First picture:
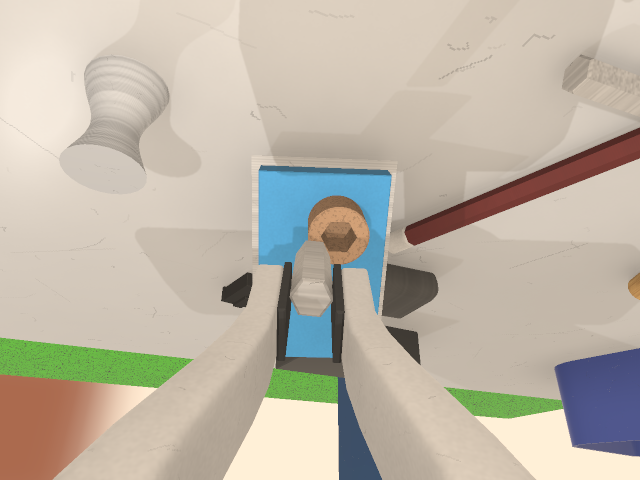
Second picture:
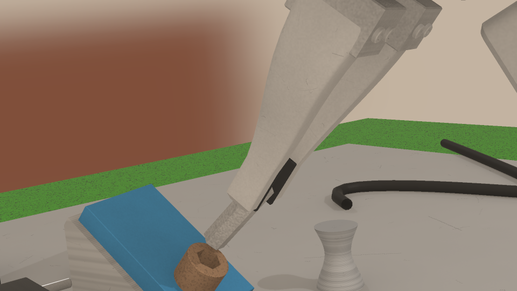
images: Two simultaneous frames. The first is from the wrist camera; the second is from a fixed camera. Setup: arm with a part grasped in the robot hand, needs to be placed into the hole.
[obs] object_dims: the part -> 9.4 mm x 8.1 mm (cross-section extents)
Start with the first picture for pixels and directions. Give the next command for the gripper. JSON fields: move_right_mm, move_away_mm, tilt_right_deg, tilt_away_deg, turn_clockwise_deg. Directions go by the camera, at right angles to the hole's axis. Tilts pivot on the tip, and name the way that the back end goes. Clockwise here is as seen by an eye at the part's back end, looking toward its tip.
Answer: {"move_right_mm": 7.6, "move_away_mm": -3.7, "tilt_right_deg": 1, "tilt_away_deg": 7, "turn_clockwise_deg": -4}
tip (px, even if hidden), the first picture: (313, 254)
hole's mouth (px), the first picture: (338, 237)
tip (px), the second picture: (213, 241)
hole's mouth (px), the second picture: (208, 258)
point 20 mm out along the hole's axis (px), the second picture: (233, 221)
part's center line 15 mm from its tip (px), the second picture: (235, 216)
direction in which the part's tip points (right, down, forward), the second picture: [-0.58, 0.67, 0.47]
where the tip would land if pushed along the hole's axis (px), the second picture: (210, 244)
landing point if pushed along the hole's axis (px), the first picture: (313, 252)
